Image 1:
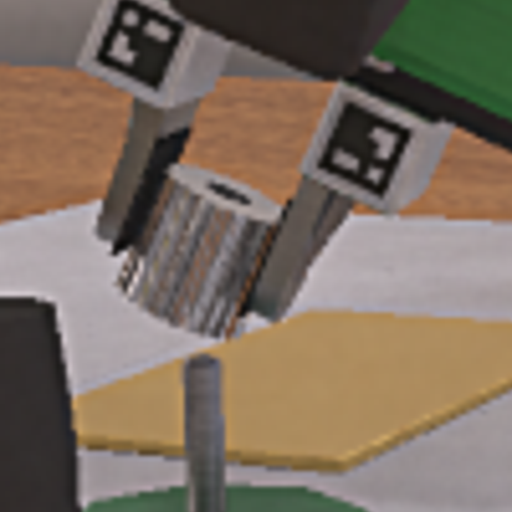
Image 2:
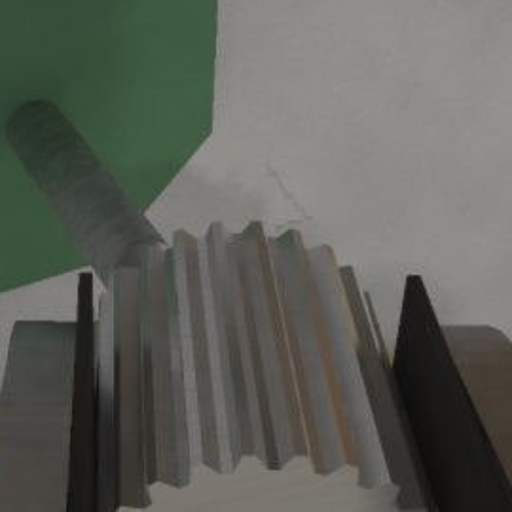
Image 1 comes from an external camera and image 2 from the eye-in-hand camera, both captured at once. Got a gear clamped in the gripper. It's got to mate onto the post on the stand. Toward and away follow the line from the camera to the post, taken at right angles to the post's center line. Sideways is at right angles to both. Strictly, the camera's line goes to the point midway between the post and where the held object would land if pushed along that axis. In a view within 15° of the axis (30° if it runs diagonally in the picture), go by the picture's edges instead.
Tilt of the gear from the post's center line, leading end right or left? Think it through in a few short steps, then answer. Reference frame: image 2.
Leading end at (232, 331)
10 mm back along its center line: (245, 428)
If it were straight, that would be at (301, 418)
The difference has a component of 50.1 px left
At about 13.22 px/mm, that's 50.1 / 13.22 = 3.8 mm
Its rear end leans asin(3.8 / 10) = 22° that way, so its leading end points right
So: Right
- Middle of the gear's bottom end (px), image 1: (179, 308)
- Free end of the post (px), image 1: (201, 357)
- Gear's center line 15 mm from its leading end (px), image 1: (212, 231)
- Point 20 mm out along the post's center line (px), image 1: (197, 242)
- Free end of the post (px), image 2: (146, 279)
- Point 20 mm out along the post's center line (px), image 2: (270, 448)
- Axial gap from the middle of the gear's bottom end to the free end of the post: 8.3 mm
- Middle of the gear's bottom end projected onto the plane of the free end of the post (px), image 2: (184, 271)
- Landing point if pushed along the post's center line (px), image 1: (180, 356)
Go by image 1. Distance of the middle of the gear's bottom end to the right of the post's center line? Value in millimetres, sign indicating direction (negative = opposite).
-3.6
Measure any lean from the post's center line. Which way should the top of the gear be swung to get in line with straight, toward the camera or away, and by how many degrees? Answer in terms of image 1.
Away from the camera, 7°
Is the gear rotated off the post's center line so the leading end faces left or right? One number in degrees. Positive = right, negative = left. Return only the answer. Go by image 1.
-25
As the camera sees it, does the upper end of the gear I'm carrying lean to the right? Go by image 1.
Yes
